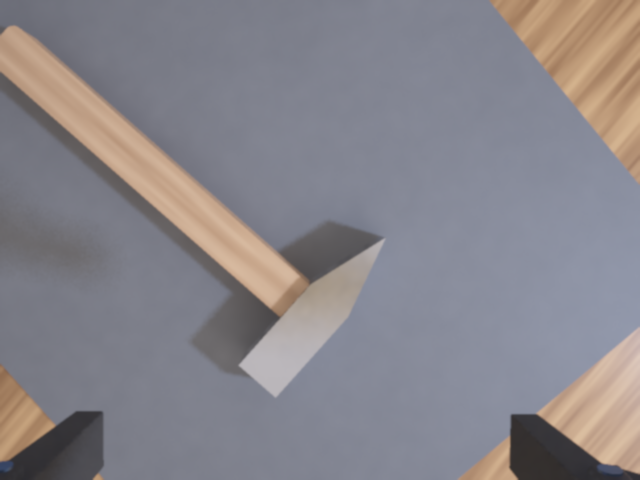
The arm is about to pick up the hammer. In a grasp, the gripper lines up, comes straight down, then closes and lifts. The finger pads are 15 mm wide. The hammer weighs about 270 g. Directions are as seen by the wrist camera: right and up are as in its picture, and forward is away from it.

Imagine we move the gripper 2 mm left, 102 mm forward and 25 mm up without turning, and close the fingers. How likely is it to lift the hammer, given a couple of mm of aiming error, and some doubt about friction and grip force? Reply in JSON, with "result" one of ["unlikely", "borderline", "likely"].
{"result": "borderline"}

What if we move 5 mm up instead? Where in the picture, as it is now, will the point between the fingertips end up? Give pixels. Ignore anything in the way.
(307, 419)

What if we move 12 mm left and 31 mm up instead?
(262, 320)

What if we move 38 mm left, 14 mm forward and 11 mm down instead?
(175, 462)

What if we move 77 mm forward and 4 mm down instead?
(311, 383)
